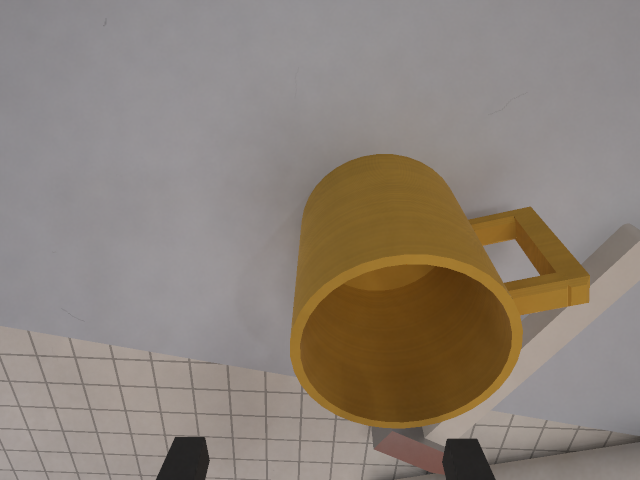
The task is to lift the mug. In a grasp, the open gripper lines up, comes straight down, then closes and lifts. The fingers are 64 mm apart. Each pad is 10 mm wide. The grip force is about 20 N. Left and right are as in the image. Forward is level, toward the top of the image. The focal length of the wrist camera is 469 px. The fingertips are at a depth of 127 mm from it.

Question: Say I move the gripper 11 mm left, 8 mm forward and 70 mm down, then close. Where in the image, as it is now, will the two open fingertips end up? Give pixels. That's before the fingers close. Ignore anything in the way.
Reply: (215, 277) and (379, 278)

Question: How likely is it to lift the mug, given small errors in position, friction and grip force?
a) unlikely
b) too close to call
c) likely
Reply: c
